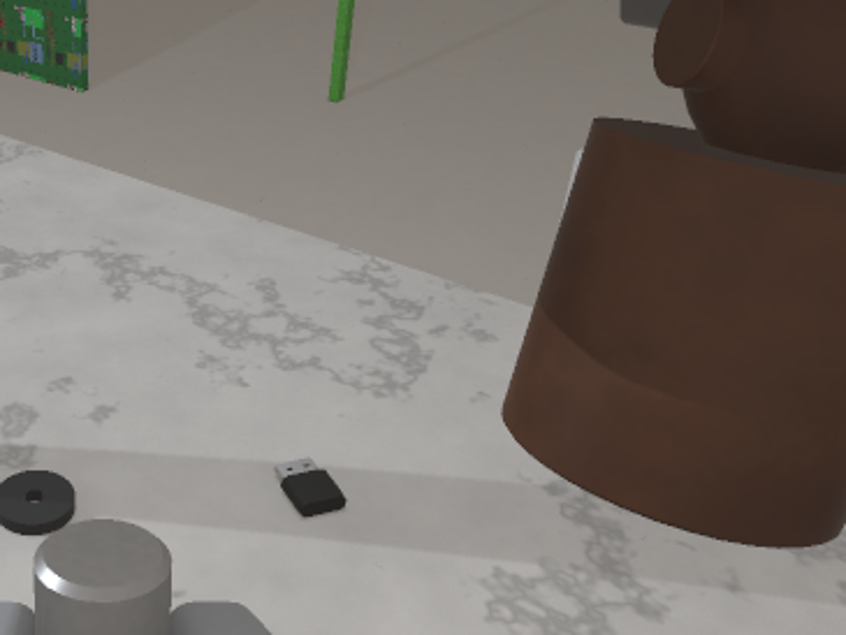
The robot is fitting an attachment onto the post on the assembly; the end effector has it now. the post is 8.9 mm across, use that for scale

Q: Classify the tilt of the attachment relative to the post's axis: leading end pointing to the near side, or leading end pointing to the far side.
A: Near side

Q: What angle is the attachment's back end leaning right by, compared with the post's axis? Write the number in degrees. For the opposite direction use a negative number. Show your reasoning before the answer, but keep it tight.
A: Leading end at [659, 461]
20 mm back along its center line: [780, 143]
If it were straight, that would be at [724, 139]
The difference has a component of 62.5 px right
At about 20.54 px/mm, that's 62.5 / 20.54 = 3.0 mm
Its back end leans asin(3.0 / 20) = 9° that way, so its leading end points left
Final answer: +9
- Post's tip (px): [102, 551]
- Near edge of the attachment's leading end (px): [699, 537]
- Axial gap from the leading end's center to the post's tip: 6.6 mm
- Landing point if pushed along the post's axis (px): [641, 554]
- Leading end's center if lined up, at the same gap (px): [102, 459]
